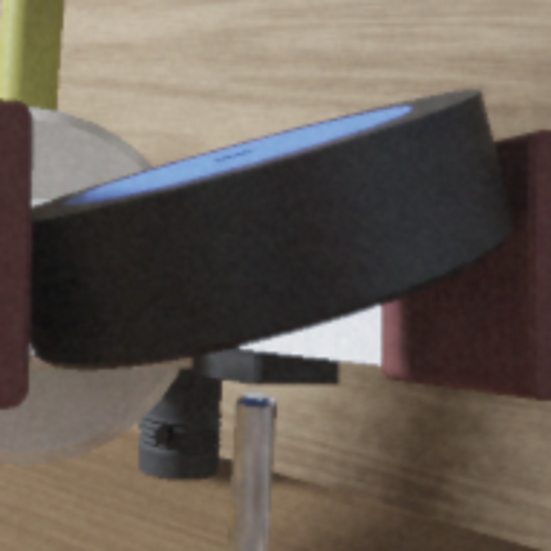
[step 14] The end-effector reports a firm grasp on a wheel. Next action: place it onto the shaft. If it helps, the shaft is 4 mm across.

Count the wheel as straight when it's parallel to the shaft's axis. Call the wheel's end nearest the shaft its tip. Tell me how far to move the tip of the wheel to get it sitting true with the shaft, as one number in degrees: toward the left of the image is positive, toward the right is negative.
18°
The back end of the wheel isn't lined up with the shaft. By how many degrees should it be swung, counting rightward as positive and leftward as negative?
+18°
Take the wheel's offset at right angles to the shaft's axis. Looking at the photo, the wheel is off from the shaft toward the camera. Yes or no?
Yes
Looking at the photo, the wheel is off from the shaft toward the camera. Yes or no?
Yes
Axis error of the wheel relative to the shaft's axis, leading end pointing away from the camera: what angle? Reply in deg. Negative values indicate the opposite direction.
2
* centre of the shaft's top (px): (256, 395)
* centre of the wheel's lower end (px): (271, 289)
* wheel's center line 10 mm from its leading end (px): (243, 185)
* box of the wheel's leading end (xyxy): [37, 220, 515, 372]
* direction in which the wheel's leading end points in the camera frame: [0.27, 0.95, 0.13]
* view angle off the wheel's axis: 80 degrees
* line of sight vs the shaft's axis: 77 degrees
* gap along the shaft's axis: 11 mm
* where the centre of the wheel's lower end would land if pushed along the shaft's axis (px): (264, 405)
